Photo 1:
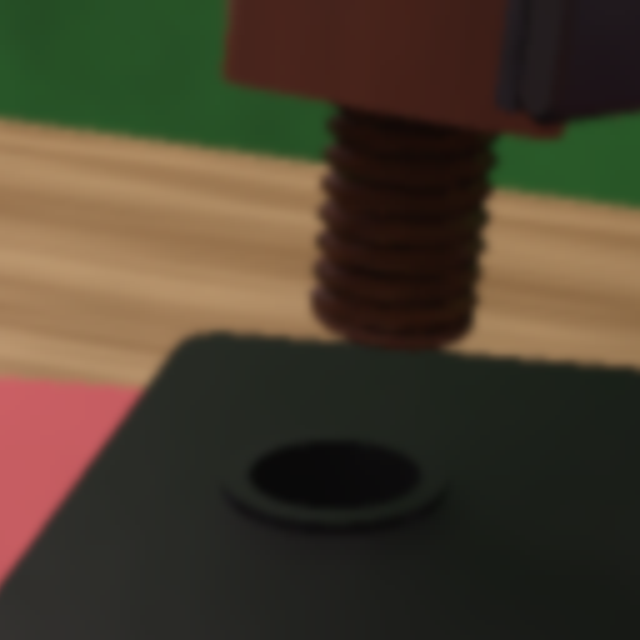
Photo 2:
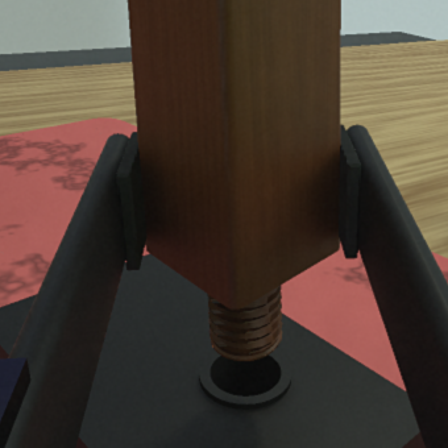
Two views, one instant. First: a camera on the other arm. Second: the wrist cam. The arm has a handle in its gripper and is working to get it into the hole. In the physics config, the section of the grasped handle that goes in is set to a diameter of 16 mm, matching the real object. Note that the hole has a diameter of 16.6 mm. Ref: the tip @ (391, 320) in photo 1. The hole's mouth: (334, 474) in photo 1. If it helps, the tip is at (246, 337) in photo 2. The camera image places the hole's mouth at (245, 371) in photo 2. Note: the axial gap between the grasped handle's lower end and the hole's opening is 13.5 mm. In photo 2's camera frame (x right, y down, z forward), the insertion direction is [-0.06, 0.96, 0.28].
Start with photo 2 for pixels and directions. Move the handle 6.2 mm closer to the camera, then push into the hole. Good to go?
Not yet. That move goes the wrong way. Tilt the handle's top 4° right and 4° farther from the camera, pivoting on its tip. Shift the handle 6.2 mm farther from the camera. Then slide it straight in.
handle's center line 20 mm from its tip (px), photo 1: (417, 97)
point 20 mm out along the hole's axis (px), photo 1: (334, 262)
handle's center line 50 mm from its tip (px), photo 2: (238, 123)
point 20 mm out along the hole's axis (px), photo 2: (249, 295)
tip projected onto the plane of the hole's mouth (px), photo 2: (243, 389)
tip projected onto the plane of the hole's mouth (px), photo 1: (389, 460)
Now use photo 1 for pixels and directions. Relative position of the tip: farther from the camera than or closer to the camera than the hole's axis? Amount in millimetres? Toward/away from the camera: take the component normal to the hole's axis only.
farther, 3.3 mm
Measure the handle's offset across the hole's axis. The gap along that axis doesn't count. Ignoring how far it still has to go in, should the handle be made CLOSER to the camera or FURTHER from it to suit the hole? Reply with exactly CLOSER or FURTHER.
CLOSER
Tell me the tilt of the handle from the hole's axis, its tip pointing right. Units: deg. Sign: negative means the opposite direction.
-6
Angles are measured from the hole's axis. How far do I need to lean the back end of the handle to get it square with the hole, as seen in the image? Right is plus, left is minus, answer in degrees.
-6°
